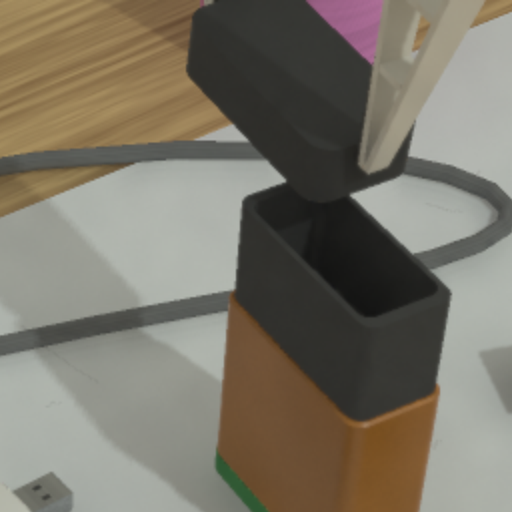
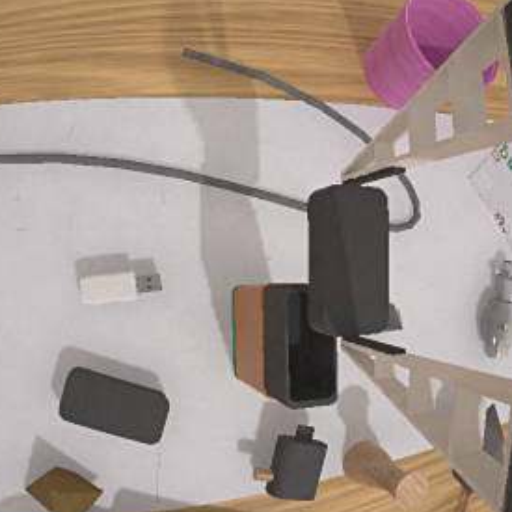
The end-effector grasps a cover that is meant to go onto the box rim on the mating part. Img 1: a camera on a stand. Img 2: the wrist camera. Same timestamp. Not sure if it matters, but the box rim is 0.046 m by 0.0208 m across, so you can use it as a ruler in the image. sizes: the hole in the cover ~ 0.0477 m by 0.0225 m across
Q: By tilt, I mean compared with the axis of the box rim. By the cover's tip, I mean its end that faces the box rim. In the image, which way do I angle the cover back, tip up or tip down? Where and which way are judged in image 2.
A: Tip down
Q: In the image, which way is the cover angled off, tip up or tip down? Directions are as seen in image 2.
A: Tip up
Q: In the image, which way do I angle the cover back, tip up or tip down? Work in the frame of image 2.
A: Tip down
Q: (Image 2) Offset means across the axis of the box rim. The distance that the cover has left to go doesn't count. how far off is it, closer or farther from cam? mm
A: farther, 6 mm
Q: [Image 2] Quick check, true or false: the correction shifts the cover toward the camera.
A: True
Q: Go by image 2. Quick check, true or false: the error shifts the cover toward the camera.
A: False
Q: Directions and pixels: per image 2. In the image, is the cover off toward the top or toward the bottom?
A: Top
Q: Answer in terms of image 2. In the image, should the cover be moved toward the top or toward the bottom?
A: Bottom
